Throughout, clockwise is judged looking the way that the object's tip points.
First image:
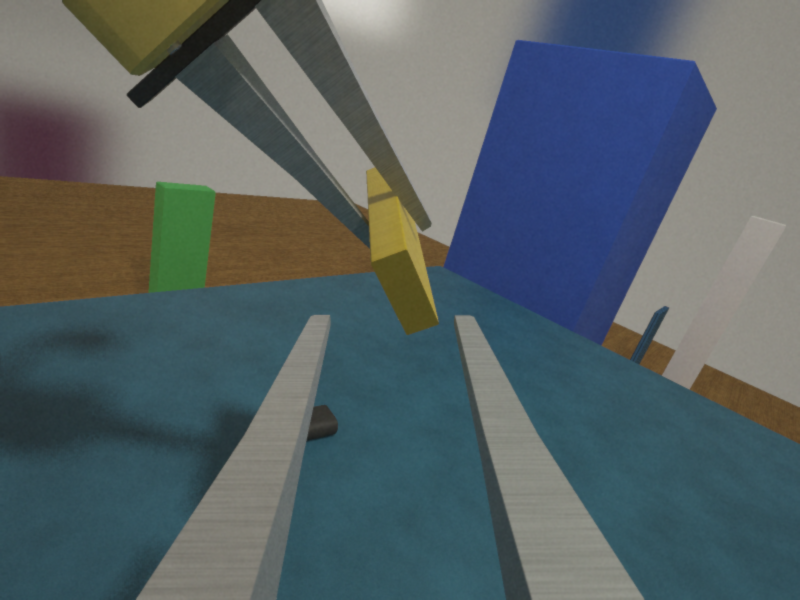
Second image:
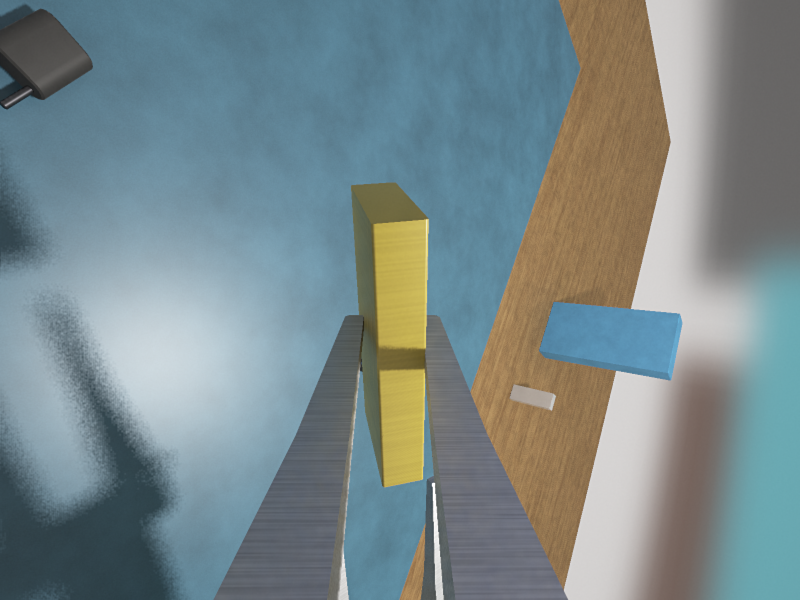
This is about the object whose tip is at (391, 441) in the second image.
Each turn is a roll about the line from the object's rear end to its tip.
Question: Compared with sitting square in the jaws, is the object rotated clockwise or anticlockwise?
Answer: Anticlockwise
